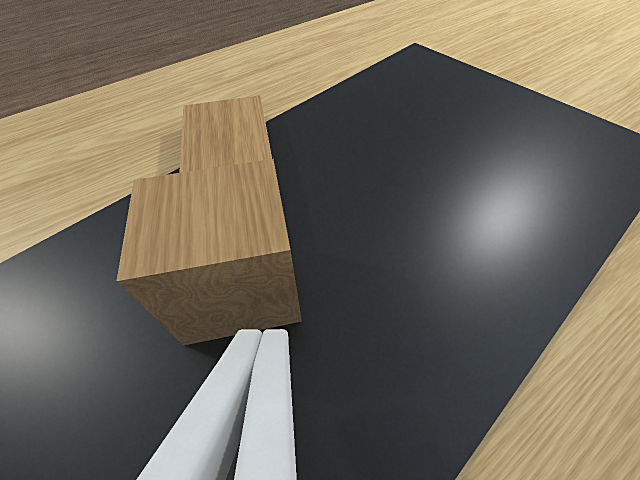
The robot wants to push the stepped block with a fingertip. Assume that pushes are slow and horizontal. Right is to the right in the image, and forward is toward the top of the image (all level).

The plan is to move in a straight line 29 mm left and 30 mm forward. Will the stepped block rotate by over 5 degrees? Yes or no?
Yes

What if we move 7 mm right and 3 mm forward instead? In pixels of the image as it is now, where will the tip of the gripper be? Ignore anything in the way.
[285, 340]

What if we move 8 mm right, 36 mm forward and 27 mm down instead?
[298, 290]

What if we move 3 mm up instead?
[262, 347]
